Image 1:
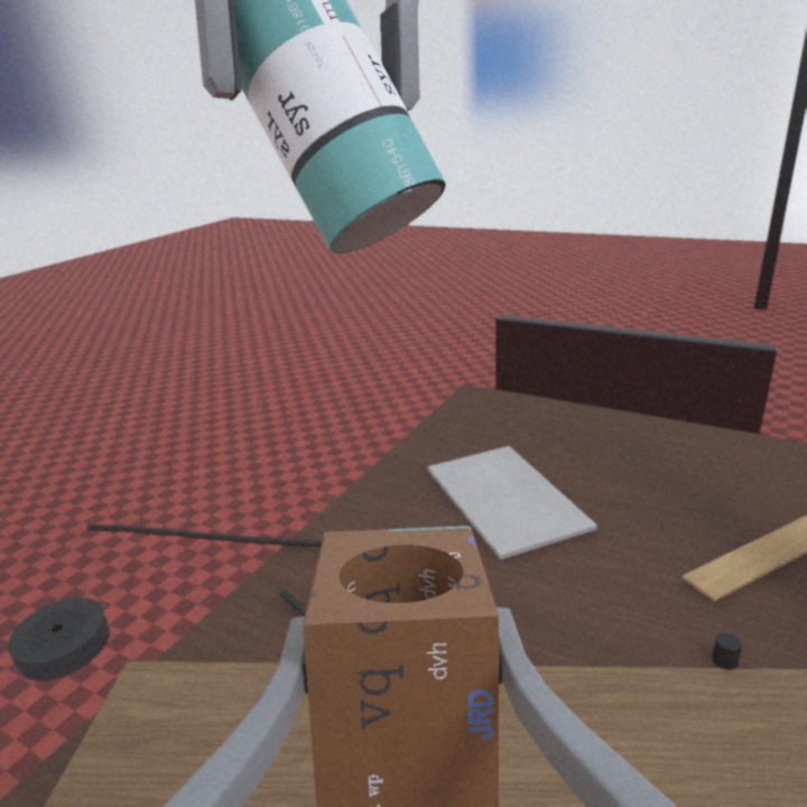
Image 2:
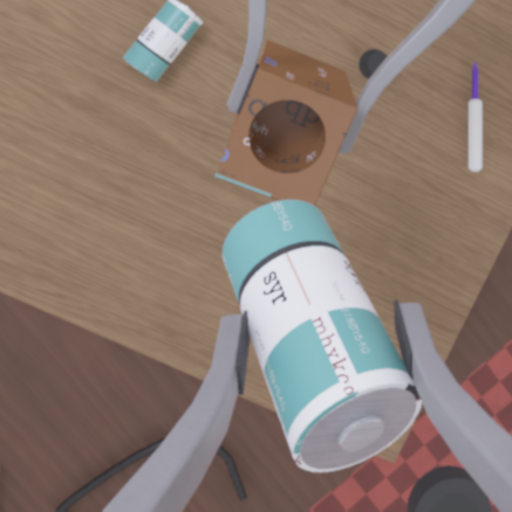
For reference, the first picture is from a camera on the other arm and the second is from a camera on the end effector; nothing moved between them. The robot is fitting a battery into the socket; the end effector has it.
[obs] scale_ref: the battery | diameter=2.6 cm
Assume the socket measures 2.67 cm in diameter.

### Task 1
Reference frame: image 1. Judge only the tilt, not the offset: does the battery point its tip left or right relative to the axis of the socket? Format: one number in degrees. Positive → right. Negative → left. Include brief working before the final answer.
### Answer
Tip at (388, 219)
30 mm back along its center line: (314, 84)
If it were straight, that would be at (382, 51)
The difference has a component of 70.8 px left
At about 5.27 px/mm, that's 70.8 / 5.27 = 13.4 mm
Its tail end leans asin(13.4 / 30) = 27° that way, so its tip points right
So: +27

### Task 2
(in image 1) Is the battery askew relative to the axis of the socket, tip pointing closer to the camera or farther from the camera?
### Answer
closer

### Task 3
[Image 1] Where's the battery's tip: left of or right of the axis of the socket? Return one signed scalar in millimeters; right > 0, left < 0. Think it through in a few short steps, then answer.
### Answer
Tip at (388, 219), socket at (401, 571)
Gap along the axis ≈ 72.7 mm
Pushed straight in, it lands at (401, 562)
Its miss has a component of 0.8 px right
Scale that way ≈ 4.59 px/mm
Offset = 0.8 / 4.59 = 0.2 mm
So: +0.2

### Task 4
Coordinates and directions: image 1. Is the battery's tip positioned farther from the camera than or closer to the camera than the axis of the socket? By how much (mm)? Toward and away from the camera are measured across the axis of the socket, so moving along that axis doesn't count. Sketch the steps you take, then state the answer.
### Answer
Image 1: tip at (388, 219), socket at (401, 571)
Image 2: tip at (274, 240), socket at (287, 137)
Let g be the gap along the axis, d the offset away from image 1's camera, and s the offset to the right in image 1
s ≈ 0.2 mm
In image 1 it looks 66.7 mm out along the axis: 0.89 g + 0.45 d = 66.7
In image 2 it looks 24.9 mm out along the axis: 0.29 g + 0.91 d - 0.31 s = 24.9
Solving: g = 72.8 mm, d = 4.2 mm
So: 4.2 mm farther

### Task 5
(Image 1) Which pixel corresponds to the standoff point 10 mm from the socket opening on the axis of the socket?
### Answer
(399, 527)

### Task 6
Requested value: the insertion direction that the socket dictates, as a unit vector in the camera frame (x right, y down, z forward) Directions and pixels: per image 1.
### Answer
[0.03, 0.97, 0.22]

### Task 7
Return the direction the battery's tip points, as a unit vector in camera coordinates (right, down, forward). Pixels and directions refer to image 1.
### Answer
[0.48, 0.88, 0.02]

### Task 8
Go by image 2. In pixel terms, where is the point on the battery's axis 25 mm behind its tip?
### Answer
(311, 322)

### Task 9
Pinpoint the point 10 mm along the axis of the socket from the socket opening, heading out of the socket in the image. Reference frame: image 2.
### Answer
(286, 145)

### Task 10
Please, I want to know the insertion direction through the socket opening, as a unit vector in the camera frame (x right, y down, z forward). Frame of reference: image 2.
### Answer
[-0.04, -0.24, 0.97]

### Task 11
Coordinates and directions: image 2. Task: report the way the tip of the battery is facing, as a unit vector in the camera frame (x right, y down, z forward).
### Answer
[-0.37, -0.54, 0.75]

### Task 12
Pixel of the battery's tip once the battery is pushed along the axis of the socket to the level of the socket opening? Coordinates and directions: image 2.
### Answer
(282, 147)

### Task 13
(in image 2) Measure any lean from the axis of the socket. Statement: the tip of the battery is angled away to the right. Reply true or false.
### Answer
false

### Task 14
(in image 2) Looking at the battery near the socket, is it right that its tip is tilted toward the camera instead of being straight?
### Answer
Yes

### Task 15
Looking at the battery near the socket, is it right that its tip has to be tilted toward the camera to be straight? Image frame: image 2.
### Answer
No
